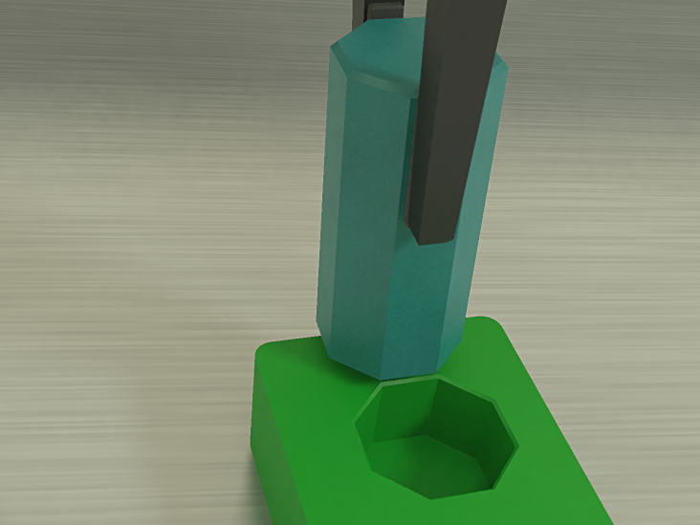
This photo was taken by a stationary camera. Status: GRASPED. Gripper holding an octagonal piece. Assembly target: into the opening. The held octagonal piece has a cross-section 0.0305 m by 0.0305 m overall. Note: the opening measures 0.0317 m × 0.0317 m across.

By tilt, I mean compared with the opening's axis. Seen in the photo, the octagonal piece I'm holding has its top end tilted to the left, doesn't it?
Yes
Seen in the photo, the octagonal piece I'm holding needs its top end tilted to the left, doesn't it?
No
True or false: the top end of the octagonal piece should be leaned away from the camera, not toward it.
False
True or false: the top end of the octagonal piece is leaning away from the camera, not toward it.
True
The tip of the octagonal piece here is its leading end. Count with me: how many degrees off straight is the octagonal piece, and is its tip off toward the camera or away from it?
2 degrees, toward the camera.
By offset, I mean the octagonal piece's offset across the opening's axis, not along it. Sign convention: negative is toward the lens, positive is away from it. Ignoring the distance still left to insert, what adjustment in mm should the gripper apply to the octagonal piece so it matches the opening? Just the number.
-23.6
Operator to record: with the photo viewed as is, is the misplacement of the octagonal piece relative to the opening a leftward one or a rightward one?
Leftward
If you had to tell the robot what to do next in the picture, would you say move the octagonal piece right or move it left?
I'd say move it right.
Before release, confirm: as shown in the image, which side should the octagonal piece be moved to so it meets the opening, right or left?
Right
